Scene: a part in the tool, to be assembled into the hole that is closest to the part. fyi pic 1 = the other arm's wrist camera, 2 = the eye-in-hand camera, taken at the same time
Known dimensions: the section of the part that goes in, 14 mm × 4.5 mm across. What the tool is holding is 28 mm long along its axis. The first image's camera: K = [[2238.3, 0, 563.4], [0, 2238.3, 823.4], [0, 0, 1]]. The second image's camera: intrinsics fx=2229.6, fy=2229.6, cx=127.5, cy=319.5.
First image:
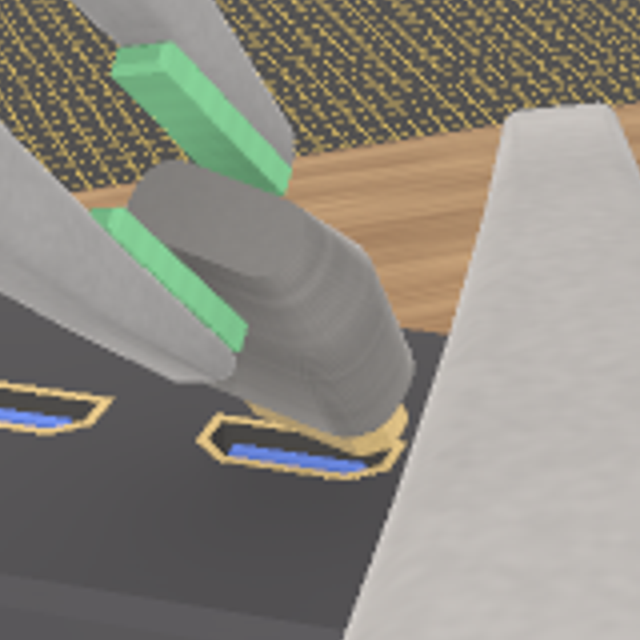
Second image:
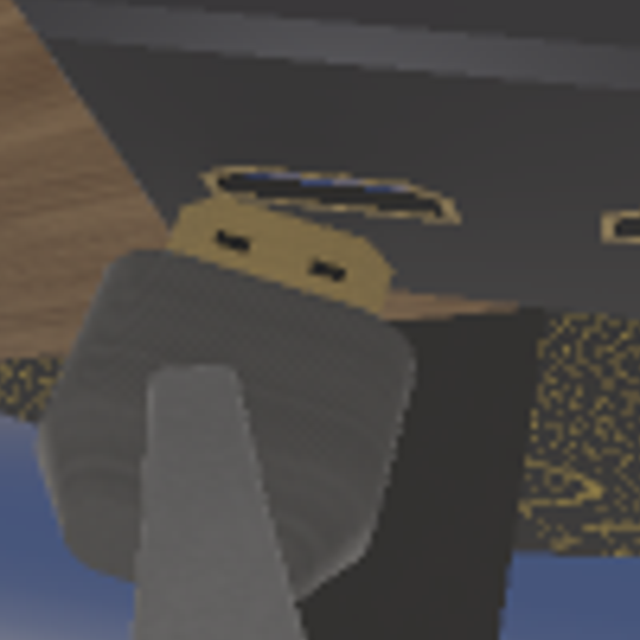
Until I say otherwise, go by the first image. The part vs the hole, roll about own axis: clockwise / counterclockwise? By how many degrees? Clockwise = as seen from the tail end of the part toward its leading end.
14° clockwise
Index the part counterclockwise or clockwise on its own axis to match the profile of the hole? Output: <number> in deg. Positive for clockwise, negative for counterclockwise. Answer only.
-14
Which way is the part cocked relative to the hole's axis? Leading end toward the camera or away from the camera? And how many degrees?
32° away
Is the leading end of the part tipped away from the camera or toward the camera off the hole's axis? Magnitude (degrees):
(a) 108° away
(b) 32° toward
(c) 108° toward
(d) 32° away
d
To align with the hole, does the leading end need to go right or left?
Left
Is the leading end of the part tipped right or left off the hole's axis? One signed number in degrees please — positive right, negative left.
+13
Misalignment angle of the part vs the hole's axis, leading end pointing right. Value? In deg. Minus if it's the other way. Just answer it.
+13
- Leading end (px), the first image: (320, 413)
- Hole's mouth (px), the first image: (296, 449)
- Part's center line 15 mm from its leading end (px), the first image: (269, 318)
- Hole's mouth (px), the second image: (327, 192)
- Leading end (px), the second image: (287, 240)
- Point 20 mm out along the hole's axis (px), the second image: (275, 496)
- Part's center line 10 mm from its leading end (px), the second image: (252, 341)
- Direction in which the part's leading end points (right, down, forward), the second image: [0.26, -0.64, 0.72]
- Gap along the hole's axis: 0.003 m
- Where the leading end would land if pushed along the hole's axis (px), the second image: (295, 190)
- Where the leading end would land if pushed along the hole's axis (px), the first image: (322, 450)
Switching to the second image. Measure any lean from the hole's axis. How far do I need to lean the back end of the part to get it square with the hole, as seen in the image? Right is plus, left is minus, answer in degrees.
6°
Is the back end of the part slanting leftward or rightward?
It slants leftward.
